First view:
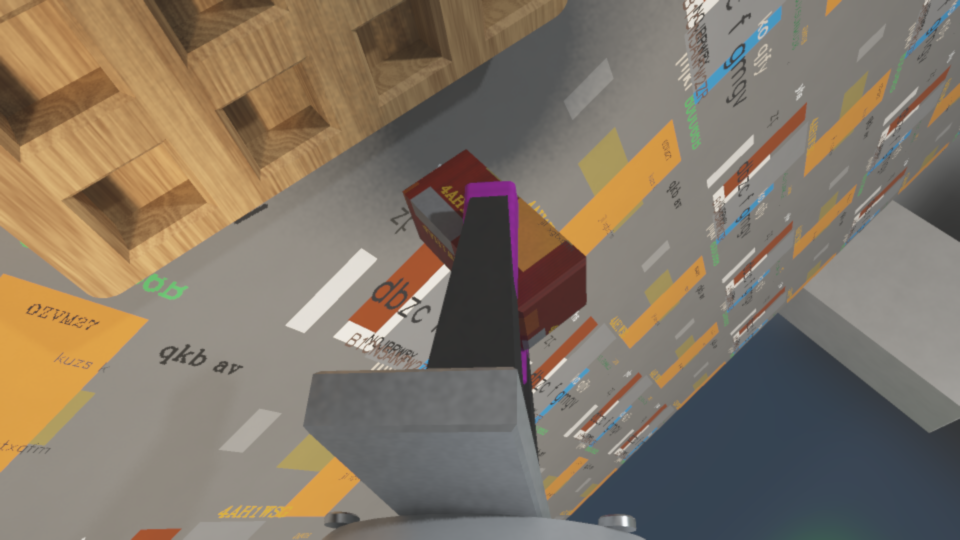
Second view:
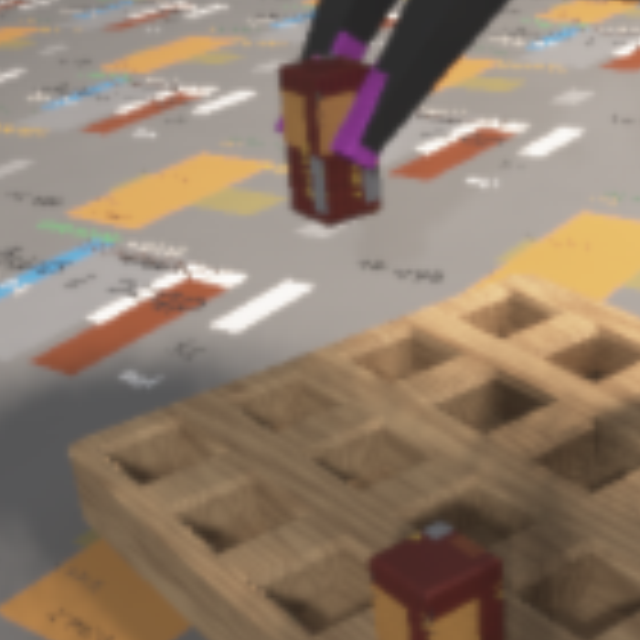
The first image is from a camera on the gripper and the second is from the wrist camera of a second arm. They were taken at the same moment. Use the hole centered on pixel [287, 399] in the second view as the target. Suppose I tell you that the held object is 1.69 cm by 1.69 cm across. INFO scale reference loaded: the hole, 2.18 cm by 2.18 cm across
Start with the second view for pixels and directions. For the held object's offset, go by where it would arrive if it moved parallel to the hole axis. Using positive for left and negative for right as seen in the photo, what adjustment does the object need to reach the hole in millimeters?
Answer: +18.1 mm
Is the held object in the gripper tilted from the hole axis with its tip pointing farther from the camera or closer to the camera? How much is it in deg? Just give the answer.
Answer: farther, 0.5°
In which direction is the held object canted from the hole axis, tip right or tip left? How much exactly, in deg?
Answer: left, 0.4°
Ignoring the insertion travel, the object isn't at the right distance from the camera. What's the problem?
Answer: It's too far from the camera.
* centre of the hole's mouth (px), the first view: (405, 47)
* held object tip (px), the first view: (440, 193)
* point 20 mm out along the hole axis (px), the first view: (449, 84)
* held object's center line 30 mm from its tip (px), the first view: (525, 277)
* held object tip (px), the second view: (337, 212)
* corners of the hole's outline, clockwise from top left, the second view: (231, 398), (299, 372), (345, 399), (274, 428)
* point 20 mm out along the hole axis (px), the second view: (278, 330)
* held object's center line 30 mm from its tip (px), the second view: (327, 100)
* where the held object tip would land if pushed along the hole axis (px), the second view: (352, 371)
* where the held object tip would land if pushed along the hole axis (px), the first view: (338, 92)
